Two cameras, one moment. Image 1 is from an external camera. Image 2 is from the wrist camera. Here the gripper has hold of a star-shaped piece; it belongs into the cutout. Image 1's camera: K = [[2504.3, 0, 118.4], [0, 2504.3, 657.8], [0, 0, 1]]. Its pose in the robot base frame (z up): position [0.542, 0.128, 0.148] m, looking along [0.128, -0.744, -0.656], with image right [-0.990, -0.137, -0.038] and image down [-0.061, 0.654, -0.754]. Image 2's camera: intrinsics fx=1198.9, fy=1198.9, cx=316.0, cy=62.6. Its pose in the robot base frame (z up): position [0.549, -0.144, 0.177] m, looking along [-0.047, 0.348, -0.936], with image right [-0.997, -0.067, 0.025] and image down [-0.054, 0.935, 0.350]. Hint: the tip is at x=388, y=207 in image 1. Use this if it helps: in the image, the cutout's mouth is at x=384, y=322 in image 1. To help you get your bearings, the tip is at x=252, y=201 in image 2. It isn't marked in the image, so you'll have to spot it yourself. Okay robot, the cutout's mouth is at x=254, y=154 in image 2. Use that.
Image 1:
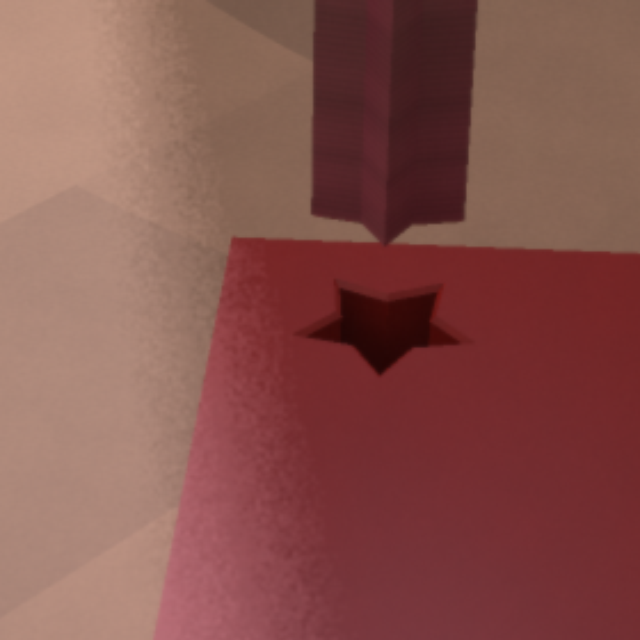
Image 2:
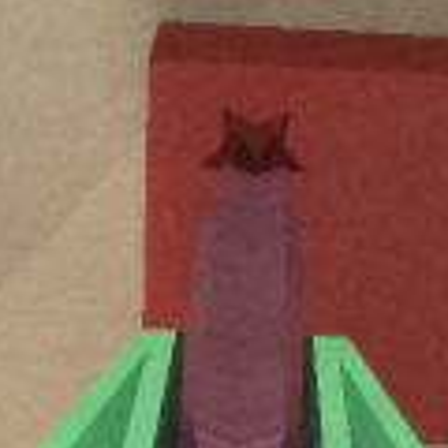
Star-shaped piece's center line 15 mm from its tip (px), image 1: x=394, y=55
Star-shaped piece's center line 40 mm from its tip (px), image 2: x=242, y=375
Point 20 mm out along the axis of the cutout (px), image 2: x=251, y=218
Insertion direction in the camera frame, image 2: [-0.03, -0.35, 0.94]
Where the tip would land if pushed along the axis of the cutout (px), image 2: x=254, y=161
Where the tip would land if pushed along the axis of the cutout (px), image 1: x=384, y=328

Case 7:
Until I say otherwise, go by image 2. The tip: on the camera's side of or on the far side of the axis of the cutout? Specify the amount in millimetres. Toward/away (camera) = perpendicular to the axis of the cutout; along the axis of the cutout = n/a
Far side, 1.1 mm
